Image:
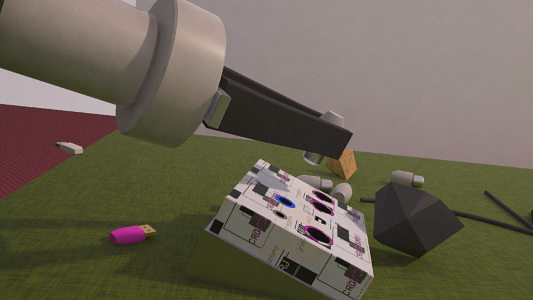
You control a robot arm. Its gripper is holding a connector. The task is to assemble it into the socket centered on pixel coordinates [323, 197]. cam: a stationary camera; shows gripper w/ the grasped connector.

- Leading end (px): (310, 162)
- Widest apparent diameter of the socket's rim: 20 px
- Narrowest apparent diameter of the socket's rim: 5 px
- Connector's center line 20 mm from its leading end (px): (323, 138)
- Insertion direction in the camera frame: [-0.45, 0.86, 0.25]
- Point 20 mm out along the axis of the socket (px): (335, 175)
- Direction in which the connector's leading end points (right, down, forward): [-0.45, 0.86, 0.25]
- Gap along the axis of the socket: 23.7 mm
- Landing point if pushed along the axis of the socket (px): (295, 189)

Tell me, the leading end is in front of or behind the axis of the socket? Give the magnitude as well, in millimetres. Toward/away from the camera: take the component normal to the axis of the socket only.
Unclear from this view: somewhere between 29.0 mm in front and 16.0 mm in front. A closer look or another angle would help.

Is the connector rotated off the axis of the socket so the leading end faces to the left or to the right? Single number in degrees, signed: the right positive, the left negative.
0

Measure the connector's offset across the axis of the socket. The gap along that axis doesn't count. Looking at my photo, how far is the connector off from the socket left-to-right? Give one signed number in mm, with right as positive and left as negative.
-21.3 mm
